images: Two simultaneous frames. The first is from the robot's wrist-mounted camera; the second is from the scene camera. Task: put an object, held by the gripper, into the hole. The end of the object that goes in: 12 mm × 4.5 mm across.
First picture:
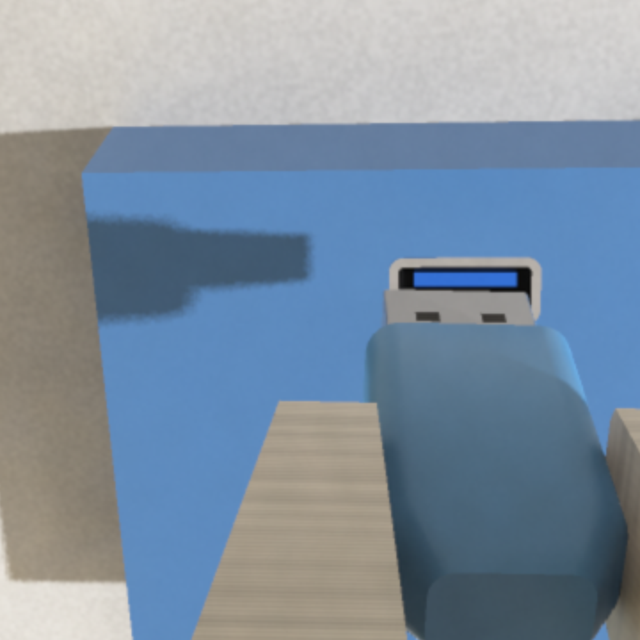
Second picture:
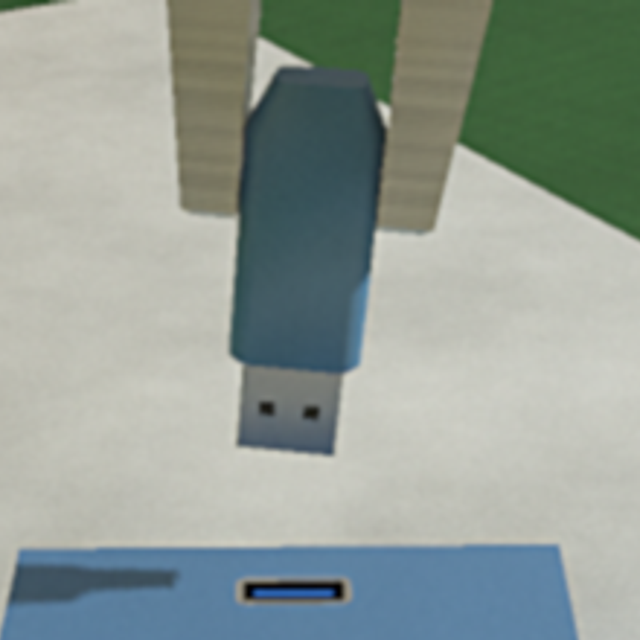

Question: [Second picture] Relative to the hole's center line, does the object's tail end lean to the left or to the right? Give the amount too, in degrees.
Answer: right, 5°
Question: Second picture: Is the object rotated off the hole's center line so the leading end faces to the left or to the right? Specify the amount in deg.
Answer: left, 5°
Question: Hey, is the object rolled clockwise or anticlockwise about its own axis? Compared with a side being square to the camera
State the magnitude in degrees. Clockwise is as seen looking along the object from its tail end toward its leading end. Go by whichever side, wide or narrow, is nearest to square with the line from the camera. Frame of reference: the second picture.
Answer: clockwise, 2°
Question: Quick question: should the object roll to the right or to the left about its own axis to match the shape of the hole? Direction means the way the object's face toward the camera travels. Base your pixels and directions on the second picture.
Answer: right
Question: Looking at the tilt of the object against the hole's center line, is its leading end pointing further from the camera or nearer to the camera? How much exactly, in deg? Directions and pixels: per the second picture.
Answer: further, 2°
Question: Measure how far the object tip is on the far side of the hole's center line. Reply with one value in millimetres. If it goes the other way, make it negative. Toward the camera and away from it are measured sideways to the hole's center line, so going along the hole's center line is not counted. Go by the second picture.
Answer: 4.8
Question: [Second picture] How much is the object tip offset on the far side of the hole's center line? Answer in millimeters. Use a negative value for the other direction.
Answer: 4.8
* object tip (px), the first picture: [453, 315]
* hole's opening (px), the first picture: [464, 291]
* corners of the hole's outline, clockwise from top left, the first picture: [398, 266], [532, 266], [530, 316], [399, 316]
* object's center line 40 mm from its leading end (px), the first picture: [501, 569]
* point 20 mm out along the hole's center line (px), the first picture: [462, 378]
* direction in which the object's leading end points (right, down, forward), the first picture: [-0.01, -0.51, 0.86]
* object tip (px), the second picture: [286, 444]
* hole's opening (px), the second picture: [293, 591]
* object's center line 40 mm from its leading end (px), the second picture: [316, 124]
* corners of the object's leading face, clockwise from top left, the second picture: [238, 431], [336, 441], [334, 458], [235, 448]
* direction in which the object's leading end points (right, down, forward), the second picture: [-0.03, 0.83, 0.55]
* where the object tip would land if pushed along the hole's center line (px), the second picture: [287, 572]
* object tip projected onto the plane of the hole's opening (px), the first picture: [456, 243]
